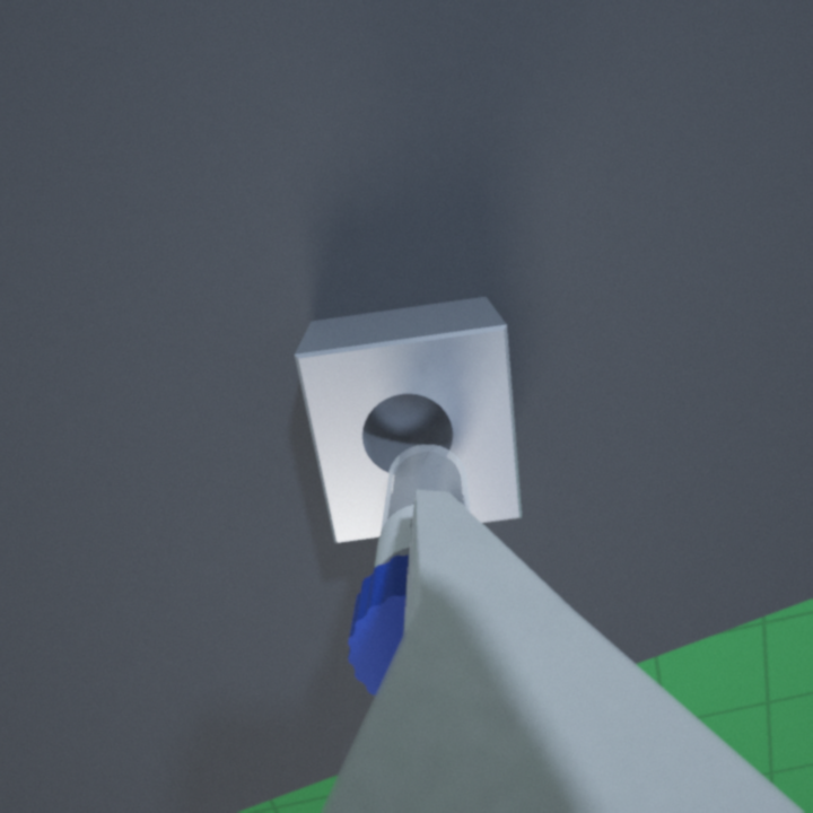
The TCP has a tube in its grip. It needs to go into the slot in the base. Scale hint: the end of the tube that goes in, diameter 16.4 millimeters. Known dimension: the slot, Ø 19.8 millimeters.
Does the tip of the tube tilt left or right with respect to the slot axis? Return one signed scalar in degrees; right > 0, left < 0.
4
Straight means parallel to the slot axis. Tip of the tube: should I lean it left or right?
Left.
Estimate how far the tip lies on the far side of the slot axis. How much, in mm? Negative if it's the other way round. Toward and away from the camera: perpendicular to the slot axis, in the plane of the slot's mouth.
6.8
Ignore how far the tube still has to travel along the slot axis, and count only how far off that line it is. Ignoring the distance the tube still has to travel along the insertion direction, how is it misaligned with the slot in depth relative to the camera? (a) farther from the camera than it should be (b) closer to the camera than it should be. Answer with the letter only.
a
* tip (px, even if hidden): (427, 478)
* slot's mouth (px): (407, 436)
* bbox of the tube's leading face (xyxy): [392, 446, 462, 508]
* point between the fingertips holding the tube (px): (418, 582)
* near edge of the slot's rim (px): (403, 393)
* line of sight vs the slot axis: 24°
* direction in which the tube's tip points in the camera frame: [0.03, -0.37, 0.93]
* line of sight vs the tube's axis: 28°
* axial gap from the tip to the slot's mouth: 7.1 mm
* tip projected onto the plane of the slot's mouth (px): (425, 462)
